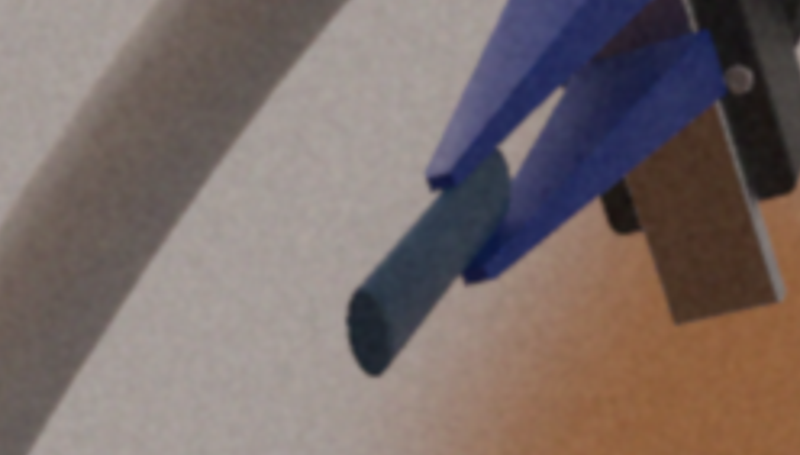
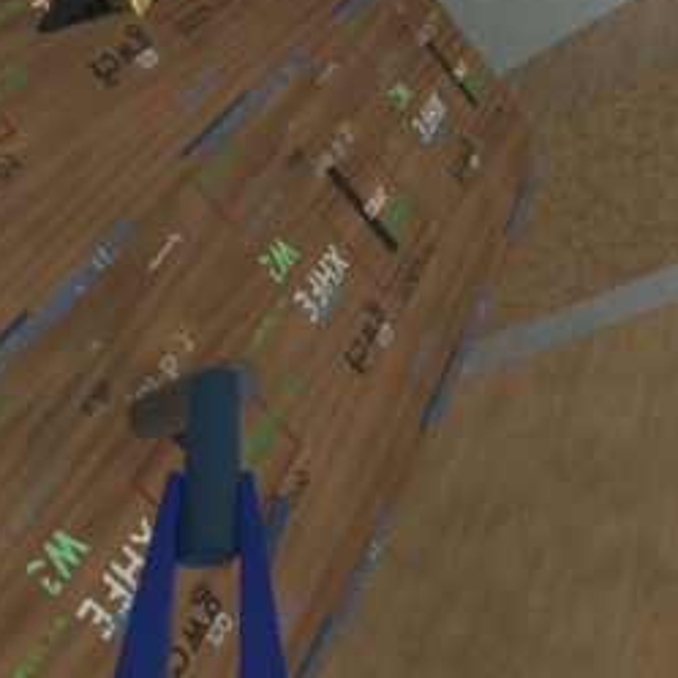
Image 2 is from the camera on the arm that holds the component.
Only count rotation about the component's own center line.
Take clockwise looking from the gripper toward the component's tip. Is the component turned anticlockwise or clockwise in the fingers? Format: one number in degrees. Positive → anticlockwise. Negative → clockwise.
16
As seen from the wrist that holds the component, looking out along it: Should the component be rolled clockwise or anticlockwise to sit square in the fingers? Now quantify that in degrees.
16 deg clockwise
